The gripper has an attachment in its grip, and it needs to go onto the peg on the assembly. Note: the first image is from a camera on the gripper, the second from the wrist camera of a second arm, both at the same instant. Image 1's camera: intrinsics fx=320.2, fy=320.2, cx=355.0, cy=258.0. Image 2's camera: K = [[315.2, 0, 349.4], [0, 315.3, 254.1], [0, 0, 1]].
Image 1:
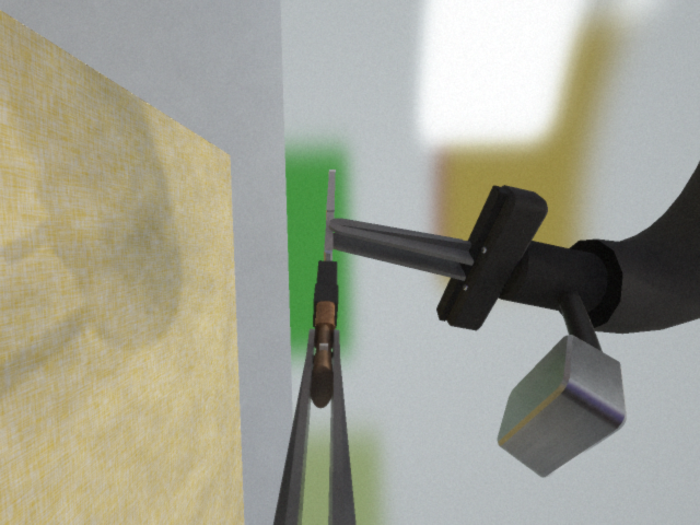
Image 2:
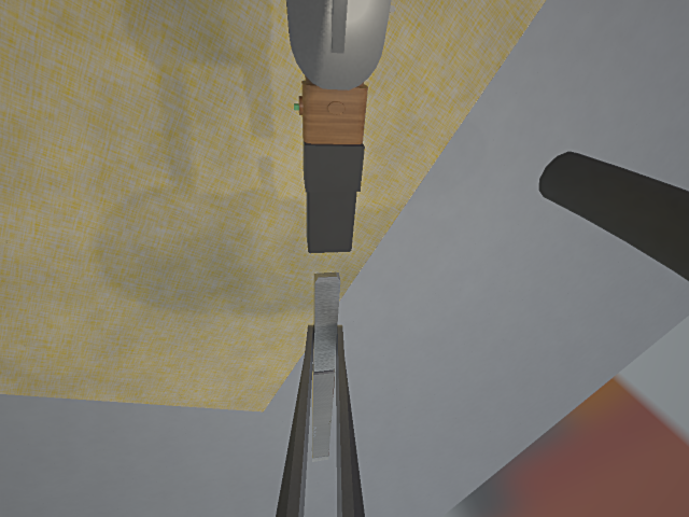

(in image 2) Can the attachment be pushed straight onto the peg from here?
Yes. It's lined up and straight, so guide it straight on.
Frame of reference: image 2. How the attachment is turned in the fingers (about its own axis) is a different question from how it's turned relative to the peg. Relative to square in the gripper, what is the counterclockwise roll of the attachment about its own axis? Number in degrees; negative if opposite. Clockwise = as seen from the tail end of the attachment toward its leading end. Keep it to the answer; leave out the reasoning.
0
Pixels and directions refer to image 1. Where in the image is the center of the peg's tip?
[328, 258]
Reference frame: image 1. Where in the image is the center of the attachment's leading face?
[327, 271]
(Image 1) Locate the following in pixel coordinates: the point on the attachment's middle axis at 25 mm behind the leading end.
[326, 297]
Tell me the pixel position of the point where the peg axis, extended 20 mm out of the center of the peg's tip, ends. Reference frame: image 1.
[327, 276]
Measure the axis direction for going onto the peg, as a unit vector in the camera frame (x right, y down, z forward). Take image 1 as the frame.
[-0.05, -0.53, 0.84]
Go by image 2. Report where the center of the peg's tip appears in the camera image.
[327, 274]
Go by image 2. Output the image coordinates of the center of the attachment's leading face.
[328, 244]
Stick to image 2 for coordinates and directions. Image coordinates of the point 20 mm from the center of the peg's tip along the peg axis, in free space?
[329, 232]
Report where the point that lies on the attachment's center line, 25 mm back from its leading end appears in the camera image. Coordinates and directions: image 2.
[331, 181]
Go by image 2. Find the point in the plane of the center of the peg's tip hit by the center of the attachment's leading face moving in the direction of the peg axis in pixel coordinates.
[327, 274]
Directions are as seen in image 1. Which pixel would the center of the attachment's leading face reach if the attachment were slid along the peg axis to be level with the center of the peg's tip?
[328, 258]
